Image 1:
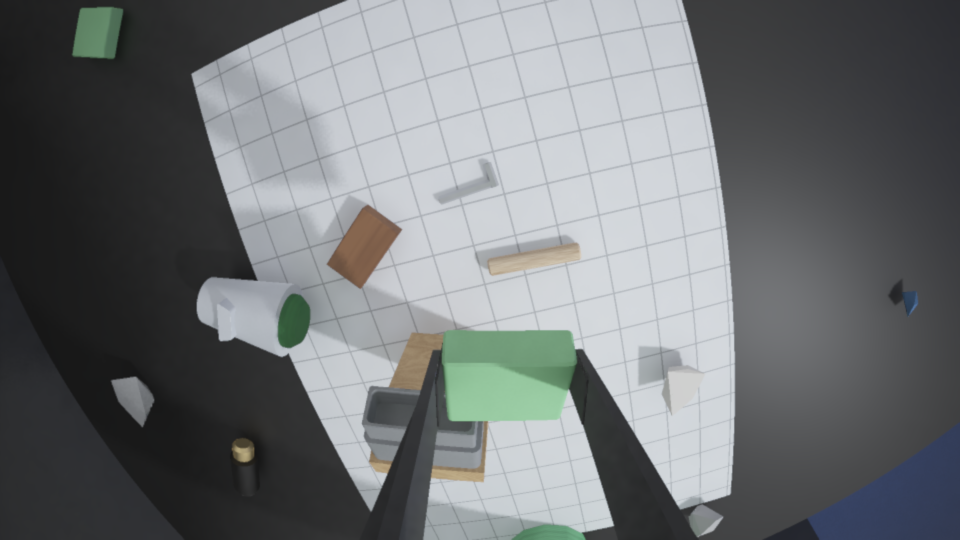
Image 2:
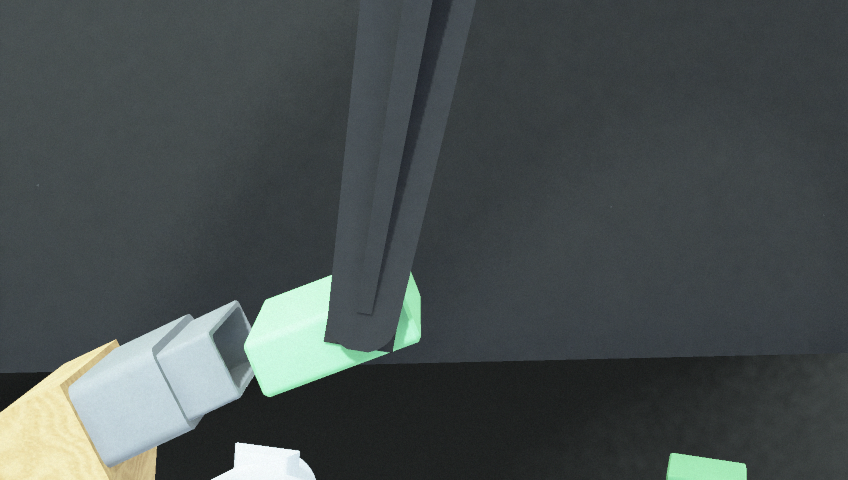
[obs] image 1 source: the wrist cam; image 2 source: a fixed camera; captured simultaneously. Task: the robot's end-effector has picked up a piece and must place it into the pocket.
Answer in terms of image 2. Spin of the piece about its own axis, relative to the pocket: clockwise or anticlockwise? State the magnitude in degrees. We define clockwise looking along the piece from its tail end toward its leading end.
anticlockwise, 4°
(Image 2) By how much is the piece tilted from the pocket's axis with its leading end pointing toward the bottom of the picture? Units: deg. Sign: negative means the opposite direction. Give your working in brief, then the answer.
Leading end at (264, 347)
30 mm back along its center line: (392, 299)
If it were straight, that would be at (388, 288)
The difference has a component of 11.0 px toward the bottom of the picture
At about 4.63 px/mm, that's 11.0 / 4.63 = 2.4 mm
Its tail end leans asin(2.4 / 30) = 5° that way, so its leading end points toward the top of the picture
Answer: -5
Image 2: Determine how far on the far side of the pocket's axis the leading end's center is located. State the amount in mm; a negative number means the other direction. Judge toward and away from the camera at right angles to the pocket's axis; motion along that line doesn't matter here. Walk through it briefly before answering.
Image 2: leading end at (264, 347), pocket at (238, 345)
Image 1: leading end at (503, 405), pocket at (419, 410)
Let g be the gap along the axis, d the offset away from image 2's camera, and s the offset downward in image 2
s ≈ 2.8 mm
In image 2 it looks 4.7 mm out along the axis: 0.97 g + 0.24 d = 4.7
In image 1 it looks 27.7 mm across the axis (right is positive): -0.87 d + 0.48 s = 27.7
Solving: g = 12.3 mm, d = -30.3 mm
Answer: -30.3
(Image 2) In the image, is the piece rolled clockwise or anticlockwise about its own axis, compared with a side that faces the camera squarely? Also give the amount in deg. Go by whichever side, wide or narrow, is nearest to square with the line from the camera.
anticlockwise, 13°
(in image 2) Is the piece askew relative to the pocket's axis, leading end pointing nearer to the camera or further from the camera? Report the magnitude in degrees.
nearer, 1°
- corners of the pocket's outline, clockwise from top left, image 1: (372, 388), (474, 397), (471, 432), (365, 422)
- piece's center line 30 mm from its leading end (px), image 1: (508, 355)
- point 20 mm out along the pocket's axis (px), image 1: (413, 386)
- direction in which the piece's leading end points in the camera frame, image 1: [0.00, 0.71, 0.71]
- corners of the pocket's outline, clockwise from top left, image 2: (239, 304), (263, 353), (238, 390), (211, 336)
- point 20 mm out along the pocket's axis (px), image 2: (312, 310)
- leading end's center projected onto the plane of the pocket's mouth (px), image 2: (214, 370)
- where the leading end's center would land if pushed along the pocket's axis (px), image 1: (502, 419)
